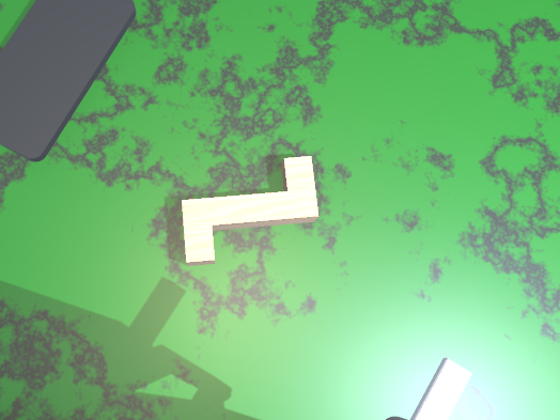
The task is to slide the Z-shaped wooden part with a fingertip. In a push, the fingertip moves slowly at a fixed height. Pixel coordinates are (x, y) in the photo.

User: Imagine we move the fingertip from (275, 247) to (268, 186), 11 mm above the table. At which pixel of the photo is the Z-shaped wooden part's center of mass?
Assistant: (249, 211)

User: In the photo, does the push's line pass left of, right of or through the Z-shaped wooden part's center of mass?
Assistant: Right of it

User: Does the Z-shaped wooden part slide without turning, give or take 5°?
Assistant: No.
